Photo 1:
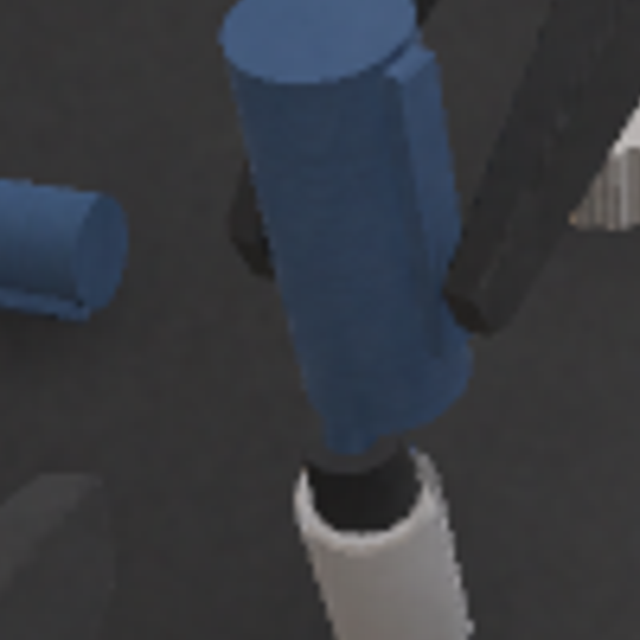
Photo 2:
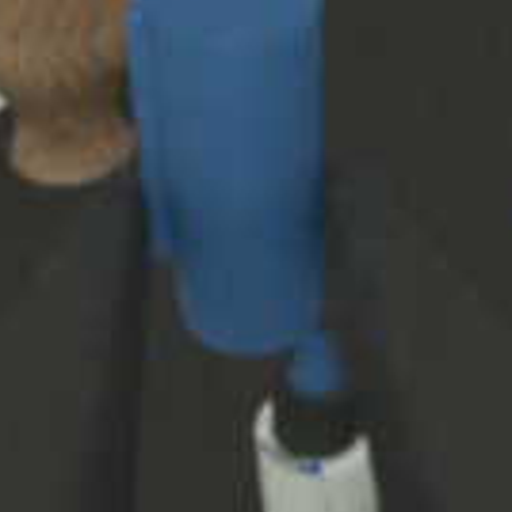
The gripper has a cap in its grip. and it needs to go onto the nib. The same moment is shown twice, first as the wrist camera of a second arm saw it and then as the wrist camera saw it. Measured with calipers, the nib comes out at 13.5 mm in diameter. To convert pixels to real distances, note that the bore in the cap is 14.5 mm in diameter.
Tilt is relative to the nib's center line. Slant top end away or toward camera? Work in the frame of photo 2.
away
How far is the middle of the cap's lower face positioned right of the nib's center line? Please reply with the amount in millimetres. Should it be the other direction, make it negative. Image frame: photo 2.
-8
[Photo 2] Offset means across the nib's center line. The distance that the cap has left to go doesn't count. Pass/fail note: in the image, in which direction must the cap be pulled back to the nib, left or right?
Right
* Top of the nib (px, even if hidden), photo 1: x=340, y=391
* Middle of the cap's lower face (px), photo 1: x=387, y=373
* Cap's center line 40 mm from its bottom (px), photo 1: x=328, y=80
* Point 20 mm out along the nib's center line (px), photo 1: x=310, y=268
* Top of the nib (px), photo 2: x=313, y=343
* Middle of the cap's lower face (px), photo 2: x=251, y=303
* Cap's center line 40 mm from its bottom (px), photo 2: x=236, y=52
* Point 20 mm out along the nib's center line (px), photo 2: x=308, y=234
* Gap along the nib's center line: 7 mm
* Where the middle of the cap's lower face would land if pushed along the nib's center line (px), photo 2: x=254, y=341
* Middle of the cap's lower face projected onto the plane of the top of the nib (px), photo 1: x=397, y=417
